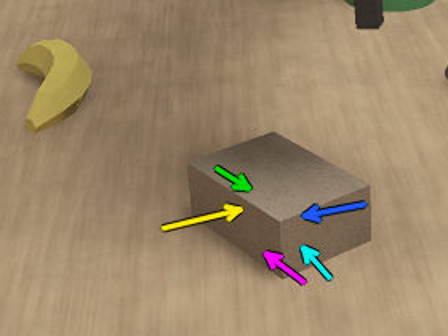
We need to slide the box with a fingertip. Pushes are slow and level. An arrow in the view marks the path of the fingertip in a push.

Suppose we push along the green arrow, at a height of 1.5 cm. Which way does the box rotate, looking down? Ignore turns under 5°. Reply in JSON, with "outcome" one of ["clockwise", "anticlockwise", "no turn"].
{"outcome": "no turn"}

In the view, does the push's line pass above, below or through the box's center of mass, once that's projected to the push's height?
Through it

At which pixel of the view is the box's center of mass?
[278, 200]

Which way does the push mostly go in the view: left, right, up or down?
right
